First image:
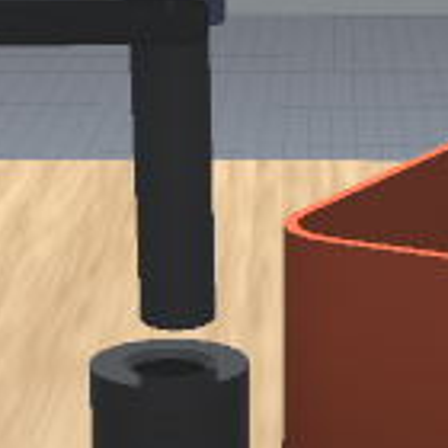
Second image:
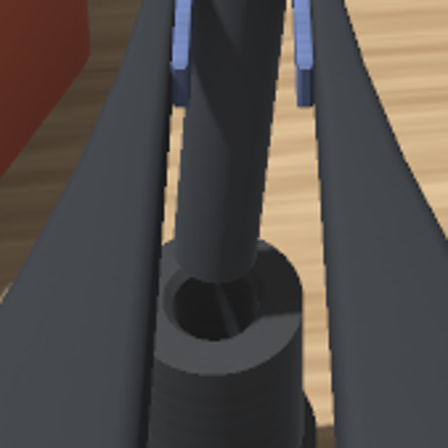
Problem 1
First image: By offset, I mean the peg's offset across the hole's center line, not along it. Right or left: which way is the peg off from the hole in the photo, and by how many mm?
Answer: Right, 1.4 mm

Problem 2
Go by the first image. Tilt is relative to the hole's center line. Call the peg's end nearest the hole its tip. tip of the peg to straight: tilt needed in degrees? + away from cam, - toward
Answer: -5°
